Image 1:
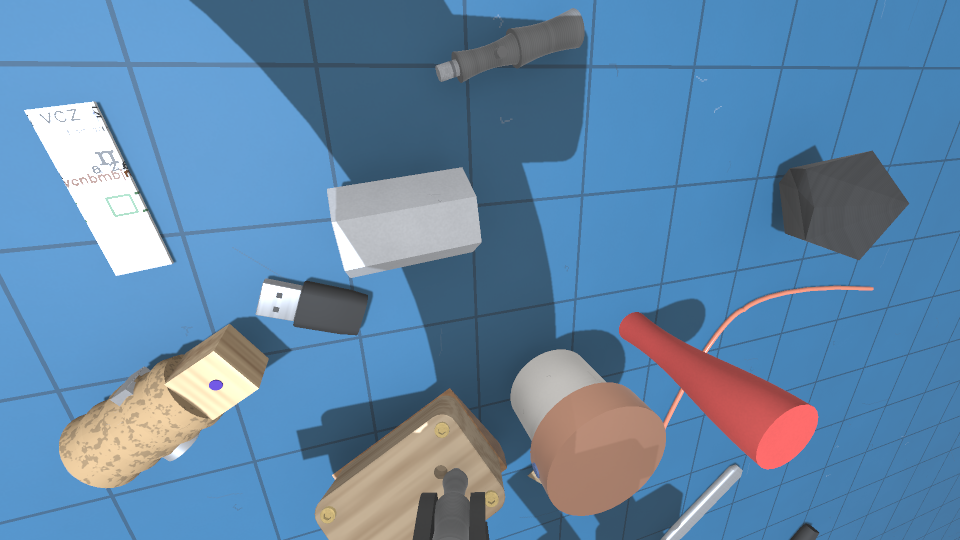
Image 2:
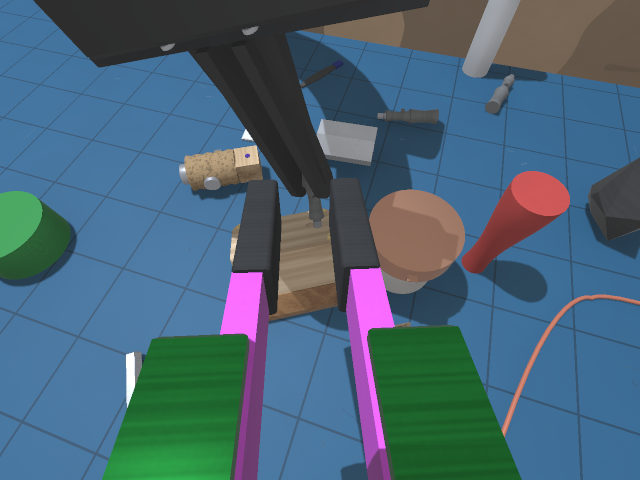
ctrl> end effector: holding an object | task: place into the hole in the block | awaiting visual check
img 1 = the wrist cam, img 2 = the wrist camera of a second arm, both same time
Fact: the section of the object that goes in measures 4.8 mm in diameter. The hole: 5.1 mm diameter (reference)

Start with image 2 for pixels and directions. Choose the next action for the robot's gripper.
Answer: Shift the object 4.4 mm left and 3.5 mm to the far side. Then push it straight in.
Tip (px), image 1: (456, 474)
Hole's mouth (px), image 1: (440, 472)
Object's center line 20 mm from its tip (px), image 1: (453, 501)
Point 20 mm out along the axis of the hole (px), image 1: (436, 501)
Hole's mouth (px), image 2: (309, 224)
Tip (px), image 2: (317, 226)
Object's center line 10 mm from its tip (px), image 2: (315, 211)
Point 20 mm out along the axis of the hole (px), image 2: (305, 194)
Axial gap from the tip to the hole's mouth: 0.2 mm
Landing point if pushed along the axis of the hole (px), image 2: (317, 226)
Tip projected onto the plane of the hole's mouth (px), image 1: (456, 474)
